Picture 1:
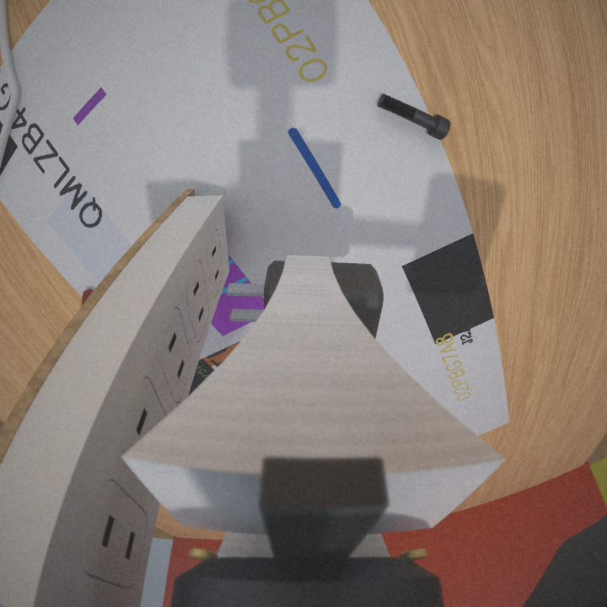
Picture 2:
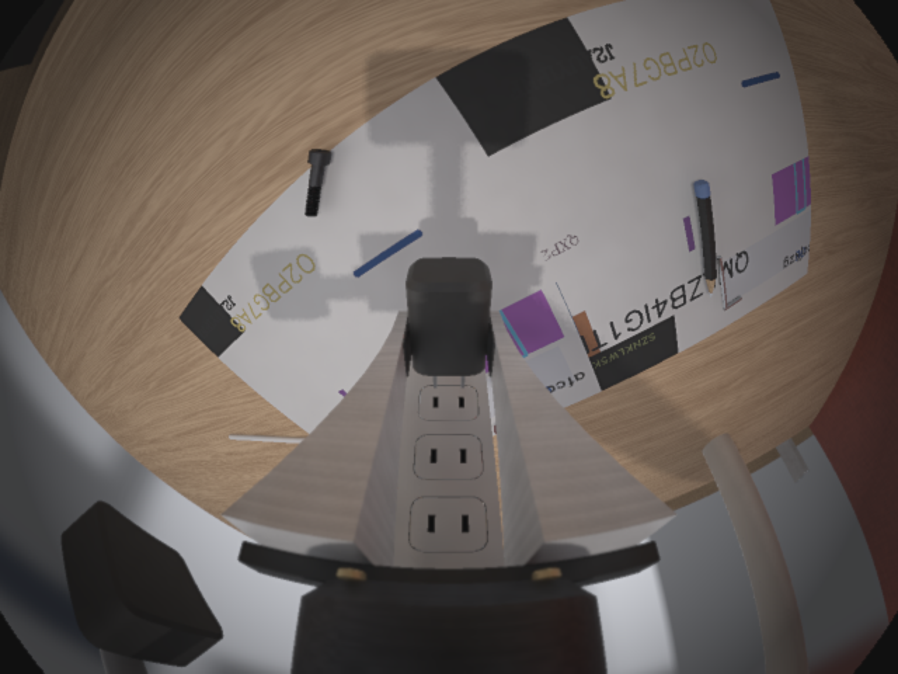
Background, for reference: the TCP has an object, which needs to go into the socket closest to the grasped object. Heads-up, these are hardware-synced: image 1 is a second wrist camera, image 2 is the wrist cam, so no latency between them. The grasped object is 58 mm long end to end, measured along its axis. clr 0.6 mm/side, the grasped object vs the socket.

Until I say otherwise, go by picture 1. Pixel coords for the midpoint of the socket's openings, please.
[198, 301]
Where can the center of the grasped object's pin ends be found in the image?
[229, 302]
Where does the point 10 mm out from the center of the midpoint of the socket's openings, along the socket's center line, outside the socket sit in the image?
[222, 302]
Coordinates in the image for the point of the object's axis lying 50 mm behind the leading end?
[354, 305]
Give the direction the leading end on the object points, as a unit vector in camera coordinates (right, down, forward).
[-1.00, -0.03, -0.02]
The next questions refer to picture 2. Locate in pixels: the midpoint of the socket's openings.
[448, 402]
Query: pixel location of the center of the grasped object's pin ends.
[449, 384]
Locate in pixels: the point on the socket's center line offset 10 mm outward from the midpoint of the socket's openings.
[448, 388]
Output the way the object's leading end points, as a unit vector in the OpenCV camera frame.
[0.00, 0.79, 0.61]
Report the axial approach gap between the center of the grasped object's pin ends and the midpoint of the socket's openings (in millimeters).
12.7 mm
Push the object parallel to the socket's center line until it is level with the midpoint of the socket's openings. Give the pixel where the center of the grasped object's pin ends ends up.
[449, 402]
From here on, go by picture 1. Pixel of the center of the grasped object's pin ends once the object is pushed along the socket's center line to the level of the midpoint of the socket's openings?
[198, 301]
